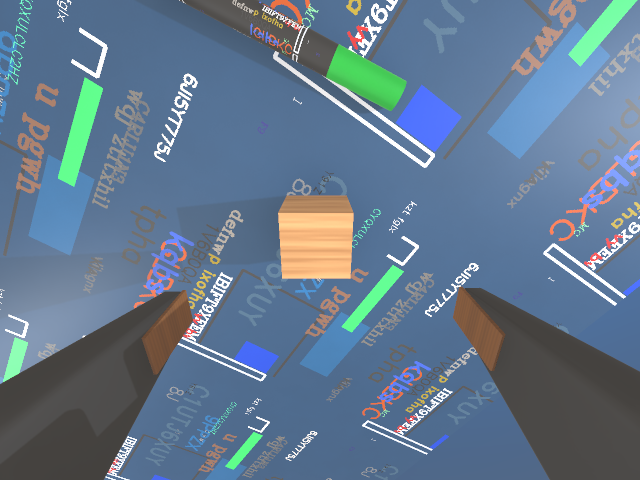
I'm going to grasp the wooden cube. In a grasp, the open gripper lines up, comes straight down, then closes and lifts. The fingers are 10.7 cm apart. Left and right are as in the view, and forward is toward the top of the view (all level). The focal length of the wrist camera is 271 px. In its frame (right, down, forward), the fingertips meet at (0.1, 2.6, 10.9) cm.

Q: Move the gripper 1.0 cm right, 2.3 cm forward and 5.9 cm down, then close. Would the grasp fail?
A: No

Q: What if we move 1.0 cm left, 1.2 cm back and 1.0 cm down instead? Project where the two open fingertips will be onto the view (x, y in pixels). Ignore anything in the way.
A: (181, 313) and (417, 310)

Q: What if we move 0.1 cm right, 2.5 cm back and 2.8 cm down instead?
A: (223, 312) and (423, 310)

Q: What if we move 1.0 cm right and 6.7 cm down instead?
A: (253, 241) and (422, 239)

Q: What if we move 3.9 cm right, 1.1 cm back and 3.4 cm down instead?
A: (295, 284) and (495, 281)

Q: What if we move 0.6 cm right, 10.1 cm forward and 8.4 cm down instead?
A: (235, 61) and (429, 57)

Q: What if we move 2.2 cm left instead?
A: (136, 305) and (401, 302)

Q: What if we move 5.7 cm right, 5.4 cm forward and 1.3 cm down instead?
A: (331, 164) and (619, 160)

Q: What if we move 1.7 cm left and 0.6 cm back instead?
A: (151, 316) and (412, 313)
